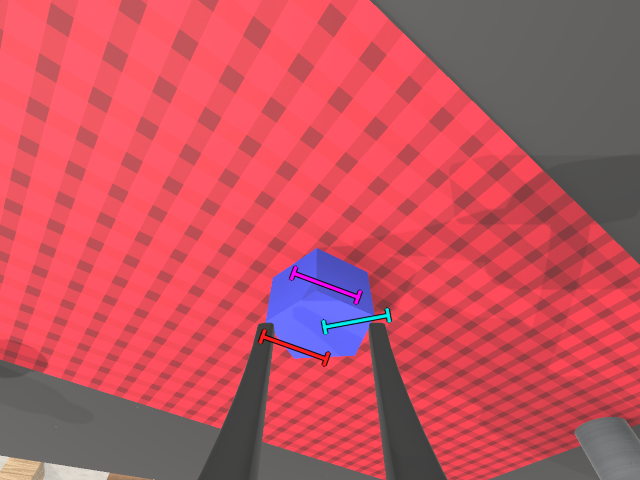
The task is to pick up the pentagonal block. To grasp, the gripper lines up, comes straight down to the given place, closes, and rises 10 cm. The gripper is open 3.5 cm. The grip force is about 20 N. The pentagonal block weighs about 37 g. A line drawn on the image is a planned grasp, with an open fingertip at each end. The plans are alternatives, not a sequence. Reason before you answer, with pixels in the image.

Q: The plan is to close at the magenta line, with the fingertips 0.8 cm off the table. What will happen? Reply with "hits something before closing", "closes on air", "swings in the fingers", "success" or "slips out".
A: Open fingertips: [293, 273] and [358, 297]
Way in: a finger hits the pentagonal block at [368, 325].
Answer: hits something before closing

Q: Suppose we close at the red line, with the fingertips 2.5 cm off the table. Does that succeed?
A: Open fingertips: [262, 336] and [326, 359]
Way in: clear.
The fingers overlap it by 0.3 cm from their tips.
They only catch its edge, so the first finger pushes it aside.
Answer: No.
